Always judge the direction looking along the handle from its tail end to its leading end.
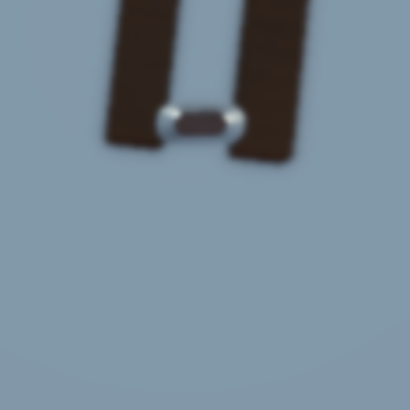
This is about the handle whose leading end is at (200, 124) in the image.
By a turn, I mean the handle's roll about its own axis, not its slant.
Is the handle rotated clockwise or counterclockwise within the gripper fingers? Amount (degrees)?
Clockwise, 8 deg
